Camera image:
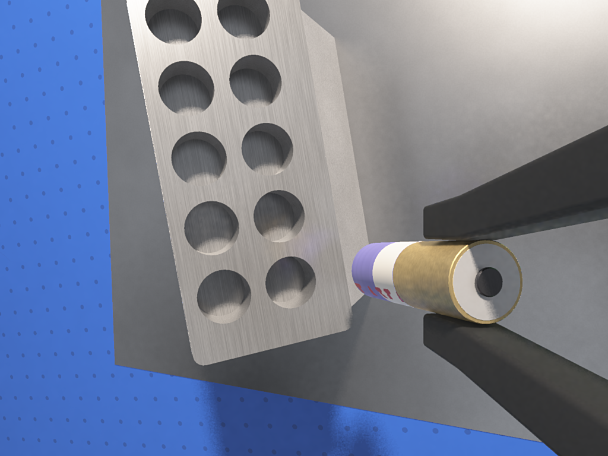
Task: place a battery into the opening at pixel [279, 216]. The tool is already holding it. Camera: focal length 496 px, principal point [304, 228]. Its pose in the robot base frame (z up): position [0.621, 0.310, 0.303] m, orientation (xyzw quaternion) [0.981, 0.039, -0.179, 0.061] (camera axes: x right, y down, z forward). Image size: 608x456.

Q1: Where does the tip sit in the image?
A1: [377, 270]
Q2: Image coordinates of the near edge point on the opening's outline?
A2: [253, 213]
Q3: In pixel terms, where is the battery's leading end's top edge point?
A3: [378, 243]
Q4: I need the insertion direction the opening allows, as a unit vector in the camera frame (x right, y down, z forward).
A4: [-0.26, 0.00, 0.96]
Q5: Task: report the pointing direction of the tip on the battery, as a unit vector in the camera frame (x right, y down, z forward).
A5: [-0.25, 0.04, 0.97]
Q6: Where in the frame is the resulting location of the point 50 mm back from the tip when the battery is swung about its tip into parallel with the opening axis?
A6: [447, 284]
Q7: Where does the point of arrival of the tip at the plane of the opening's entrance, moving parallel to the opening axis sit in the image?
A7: [352, 265]
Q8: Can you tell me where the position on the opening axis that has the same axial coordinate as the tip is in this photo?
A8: [294, 214]
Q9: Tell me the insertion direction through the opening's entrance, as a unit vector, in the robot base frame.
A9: [-0.58, -0.14, -0.80]
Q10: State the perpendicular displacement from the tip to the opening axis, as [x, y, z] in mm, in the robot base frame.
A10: [-28.4, 20.3, 17.0]
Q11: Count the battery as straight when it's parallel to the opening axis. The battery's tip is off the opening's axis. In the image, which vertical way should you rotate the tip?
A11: Up
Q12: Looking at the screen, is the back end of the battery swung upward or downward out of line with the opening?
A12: upward
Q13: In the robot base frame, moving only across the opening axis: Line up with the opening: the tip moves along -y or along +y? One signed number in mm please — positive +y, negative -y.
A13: 20
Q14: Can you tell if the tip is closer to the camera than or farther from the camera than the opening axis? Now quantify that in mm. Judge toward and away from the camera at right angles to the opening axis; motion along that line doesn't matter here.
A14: Farther, 34 mm
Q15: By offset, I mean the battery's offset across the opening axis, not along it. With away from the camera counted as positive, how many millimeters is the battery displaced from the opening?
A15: 34 mm
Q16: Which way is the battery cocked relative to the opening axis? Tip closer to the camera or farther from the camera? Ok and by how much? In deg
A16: Farther, 1.2 degrees
